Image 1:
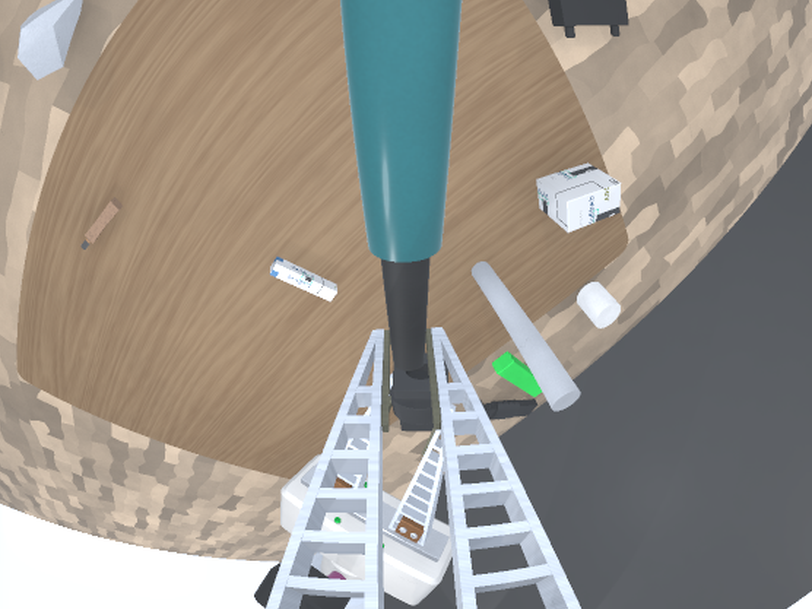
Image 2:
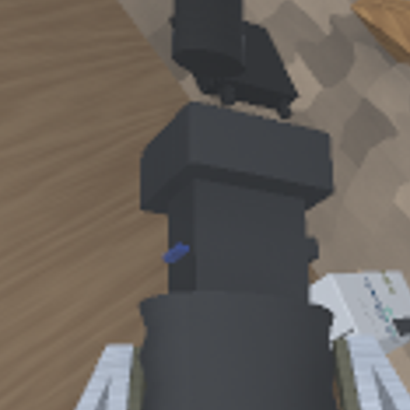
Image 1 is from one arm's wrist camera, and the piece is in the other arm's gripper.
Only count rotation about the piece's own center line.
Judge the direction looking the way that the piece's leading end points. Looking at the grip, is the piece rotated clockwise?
Yes

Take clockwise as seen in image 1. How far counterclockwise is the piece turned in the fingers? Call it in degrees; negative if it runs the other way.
29

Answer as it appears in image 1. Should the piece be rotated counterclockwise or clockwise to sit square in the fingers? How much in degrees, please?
Clockwise, 29°
